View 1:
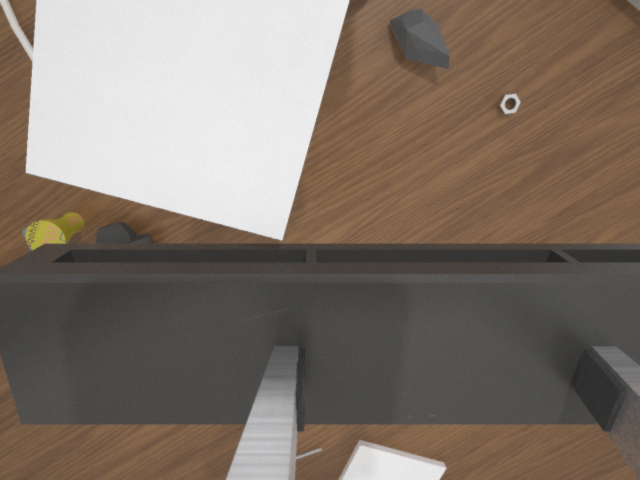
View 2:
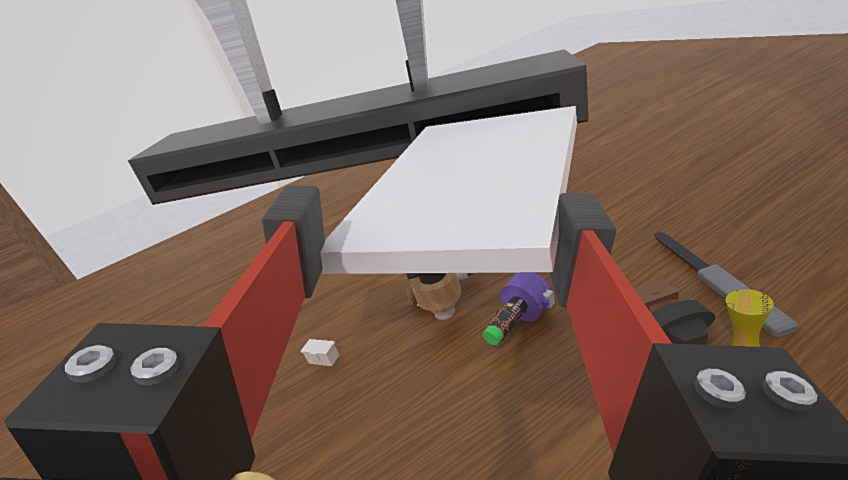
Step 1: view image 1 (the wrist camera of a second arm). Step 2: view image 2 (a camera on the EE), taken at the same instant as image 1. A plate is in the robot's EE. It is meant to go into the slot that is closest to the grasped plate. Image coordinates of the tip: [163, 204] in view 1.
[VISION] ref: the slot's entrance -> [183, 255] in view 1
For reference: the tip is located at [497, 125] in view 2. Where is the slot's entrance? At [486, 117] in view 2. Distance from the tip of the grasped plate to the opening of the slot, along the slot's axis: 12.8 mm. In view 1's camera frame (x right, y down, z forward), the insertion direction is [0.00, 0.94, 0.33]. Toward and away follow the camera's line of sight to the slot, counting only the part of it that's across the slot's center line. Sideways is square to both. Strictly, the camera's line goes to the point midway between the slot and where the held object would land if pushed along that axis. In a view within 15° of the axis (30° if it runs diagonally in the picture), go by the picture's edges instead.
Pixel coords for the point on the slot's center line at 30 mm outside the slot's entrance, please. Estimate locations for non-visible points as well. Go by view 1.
[169, 128]

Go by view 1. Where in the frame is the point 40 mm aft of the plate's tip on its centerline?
[195, 21]

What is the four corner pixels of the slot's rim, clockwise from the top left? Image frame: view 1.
[51, 262], [71, 249], [306, 249], [305, 262]

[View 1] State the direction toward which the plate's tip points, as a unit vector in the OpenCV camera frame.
[-0.28, 0.91, 0.31]

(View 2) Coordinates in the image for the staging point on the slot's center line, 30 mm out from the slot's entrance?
[492, 141]

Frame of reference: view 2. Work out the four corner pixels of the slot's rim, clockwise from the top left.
[413, 121], [559, 92], [561, 113], [417, 141]

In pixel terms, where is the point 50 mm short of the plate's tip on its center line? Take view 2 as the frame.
[466, 182]

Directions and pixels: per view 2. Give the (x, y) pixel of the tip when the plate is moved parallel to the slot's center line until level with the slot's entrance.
[494, 116]

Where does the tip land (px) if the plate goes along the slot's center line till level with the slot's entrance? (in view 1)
[169, 255]

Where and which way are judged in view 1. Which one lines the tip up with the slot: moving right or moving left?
Right

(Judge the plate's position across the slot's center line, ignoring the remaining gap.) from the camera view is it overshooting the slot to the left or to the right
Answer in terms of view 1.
to the left

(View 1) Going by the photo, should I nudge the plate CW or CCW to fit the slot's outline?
Nudge it 2° CW.

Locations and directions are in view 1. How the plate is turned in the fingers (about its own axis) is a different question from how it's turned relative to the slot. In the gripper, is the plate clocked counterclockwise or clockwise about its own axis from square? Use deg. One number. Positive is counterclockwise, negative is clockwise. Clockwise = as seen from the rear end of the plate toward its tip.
15

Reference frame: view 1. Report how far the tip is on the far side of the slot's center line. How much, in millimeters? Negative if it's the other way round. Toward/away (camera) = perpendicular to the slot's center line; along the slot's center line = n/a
1

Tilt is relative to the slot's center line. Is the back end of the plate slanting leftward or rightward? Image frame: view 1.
It slants rightward.
